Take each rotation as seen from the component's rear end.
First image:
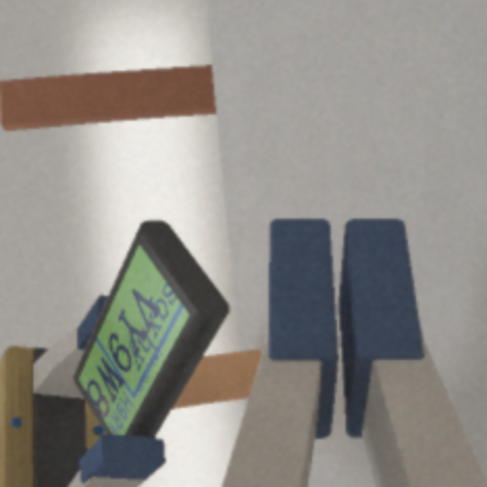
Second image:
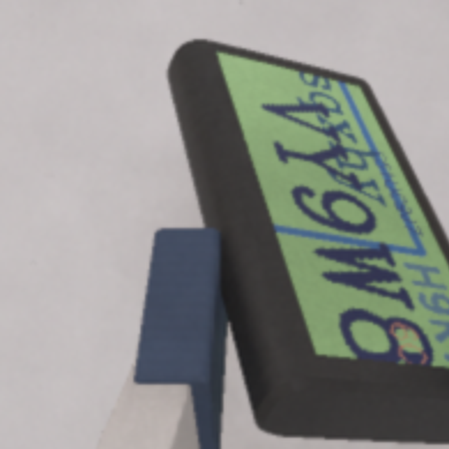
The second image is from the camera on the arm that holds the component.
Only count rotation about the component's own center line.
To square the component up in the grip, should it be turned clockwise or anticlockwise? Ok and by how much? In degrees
24.6° anticlockwise

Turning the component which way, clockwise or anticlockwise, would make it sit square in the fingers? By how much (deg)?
24.6° anticlockwise

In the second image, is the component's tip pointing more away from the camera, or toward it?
Away
